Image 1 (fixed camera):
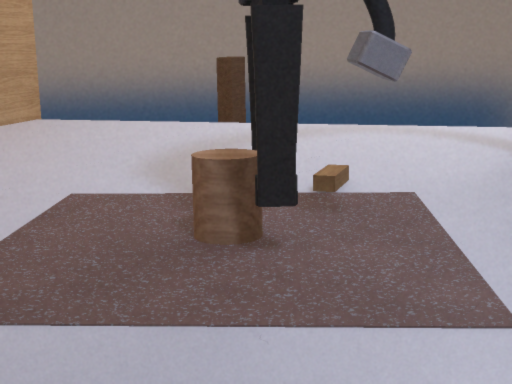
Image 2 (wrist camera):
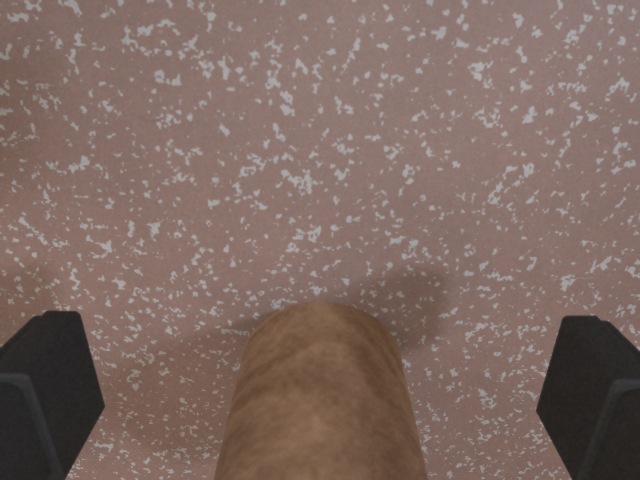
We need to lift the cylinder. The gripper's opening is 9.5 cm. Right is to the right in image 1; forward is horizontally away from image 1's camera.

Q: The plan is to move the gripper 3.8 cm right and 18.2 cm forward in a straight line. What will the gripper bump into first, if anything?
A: Nothing
